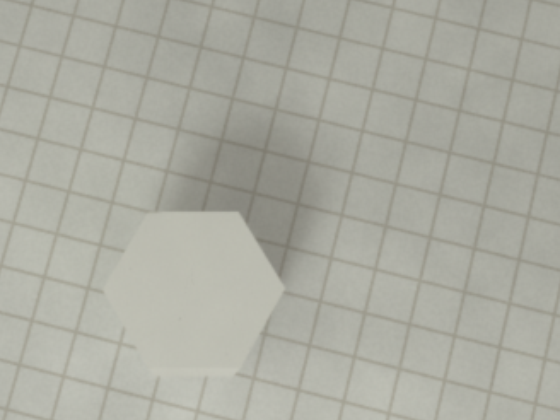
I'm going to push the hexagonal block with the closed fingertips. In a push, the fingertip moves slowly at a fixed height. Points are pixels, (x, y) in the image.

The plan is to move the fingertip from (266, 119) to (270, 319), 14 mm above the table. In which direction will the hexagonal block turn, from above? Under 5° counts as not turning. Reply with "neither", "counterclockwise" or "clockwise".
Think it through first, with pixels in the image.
In the image, it goes mostly down.
The center of mass is at (193, 299).
The push's line passes right of the center of mass.
Pushing down, right of the center of mass, turns it clockwise.
Answer: clockwise
